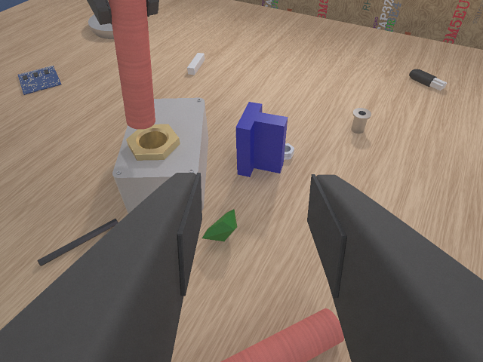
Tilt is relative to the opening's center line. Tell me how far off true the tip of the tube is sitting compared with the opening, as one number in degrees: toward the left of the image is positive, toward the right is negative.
7°
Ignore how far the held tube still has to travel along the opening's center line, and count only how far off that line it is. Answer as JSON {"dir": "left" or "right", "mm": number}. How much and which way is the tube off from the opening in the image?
{"dir": "left", "mm": 5.6}
